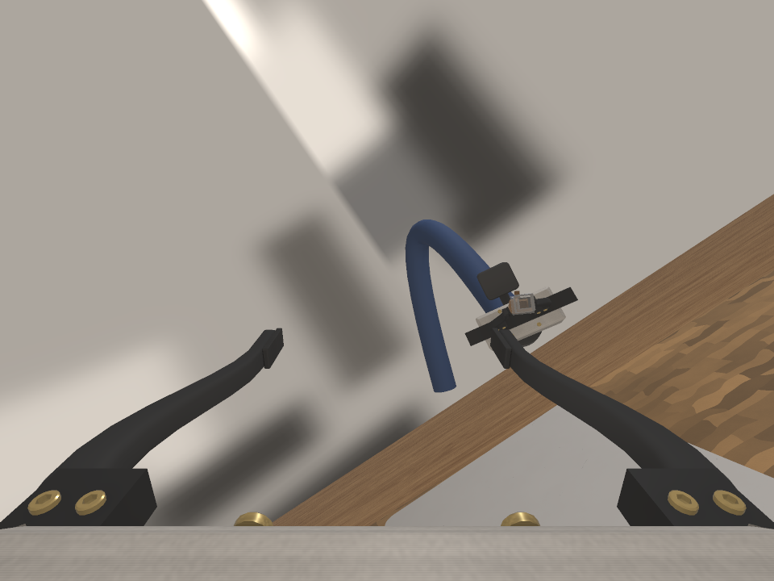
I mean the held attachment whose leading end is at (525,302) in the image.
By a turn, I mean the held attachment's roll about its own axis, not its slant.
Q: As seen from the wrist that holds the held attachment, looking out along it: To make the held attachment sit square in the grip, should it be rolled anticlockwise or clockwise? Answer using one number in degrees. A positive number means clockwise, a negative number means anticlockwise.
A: 19
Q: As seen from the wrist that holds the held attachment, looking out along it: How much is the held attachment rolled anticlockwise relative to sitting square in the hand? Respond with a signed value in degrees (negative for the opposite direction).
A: 19
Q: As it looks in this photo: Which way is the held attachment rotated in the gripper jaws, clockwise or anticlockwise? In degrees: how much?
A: Clockwise, 19°
